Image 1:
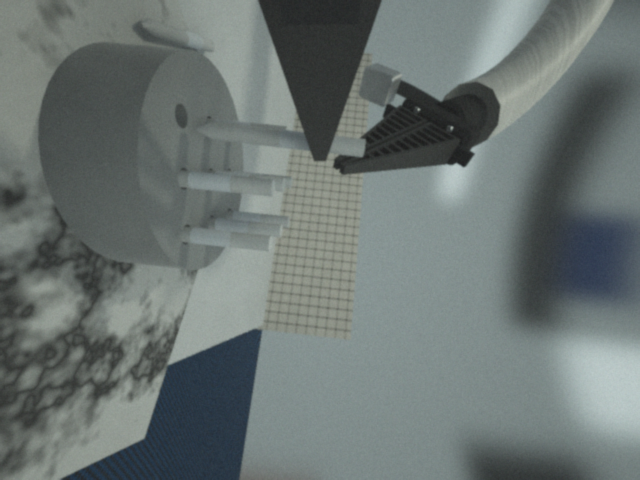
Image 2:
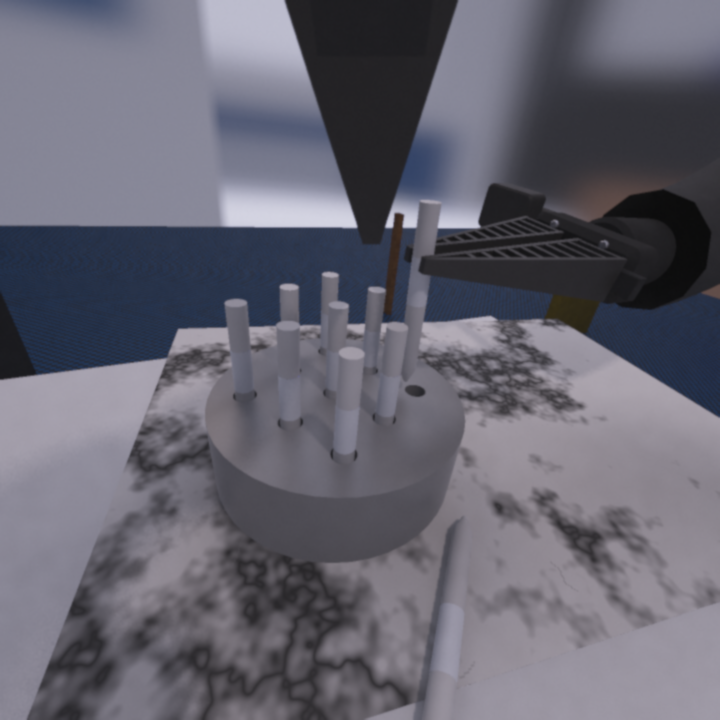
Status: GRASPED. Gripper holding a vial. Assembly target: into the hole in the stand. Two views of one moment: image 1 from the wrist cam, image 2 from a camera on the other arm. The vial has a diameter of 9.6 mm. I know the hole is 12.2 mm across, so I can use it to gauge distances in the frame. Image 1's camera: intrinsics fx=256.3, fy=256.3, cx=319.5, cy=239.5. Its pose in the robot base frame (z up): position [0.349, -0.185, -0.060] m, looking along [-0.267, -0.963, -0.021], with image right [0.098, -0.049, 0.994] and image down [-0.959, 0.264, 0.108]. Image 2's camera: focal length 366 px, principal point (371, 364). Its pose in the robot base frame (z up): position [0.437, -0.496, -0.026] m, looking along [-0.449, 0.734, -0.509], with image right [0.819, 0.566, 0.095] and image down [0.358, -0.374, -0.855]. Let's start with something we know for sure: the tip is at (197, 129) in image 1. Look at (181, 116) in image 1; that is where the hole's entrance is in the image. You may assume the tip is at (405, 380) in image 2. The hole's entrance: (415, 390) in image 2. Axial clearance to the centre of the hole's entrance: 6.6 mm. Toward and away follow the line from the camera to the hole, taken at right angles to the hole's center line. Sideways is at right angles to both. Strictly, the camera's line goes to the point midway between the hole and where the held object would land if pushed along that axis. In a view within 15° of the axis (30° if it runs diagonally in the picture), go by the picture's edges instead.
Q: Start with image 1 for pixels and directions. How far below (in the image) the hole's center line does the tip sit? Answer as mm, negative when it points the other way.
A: 6
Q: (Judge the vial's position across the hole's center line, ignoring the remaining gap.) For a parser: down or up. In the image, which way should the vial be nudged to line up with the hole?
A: up
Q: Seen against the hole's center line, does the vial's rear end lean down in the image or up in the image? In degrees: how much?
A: down, 1 degree
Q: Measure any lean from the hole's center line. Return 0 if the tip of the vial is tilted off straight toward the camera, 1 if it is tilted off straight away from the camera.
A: 0
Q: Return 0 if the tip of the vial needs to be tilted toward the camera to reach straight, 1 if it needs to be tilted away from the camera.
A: 1
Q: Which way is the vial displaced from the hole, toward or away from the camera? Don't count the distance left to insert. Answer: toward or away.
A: away
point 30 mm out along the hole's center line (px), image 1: (236, 121)
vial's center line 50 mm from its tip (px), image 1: (286, 139)
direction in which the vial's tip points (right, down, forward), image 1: [-0.99, -0.11, -0.01]
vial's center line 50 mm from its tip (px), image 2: (417, 297)
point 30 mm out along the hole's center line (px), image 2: (423, 344)
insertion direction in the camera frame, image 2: [-0.10, 0.86, 0.51]
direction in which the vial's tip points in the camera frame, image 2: [-0.07, 0.85, 0.53]
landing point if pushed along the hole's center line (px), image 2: (403, 390)
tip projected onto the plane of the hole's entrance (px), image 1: (186, 127)
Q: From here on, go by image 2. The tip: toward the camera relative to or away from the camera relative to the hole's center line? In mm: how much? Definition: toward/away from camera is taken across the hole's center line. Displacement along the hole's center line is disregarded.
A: toward, 2 mm
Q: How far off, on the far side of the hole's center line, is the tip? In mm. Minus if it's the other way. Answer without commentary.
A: -2
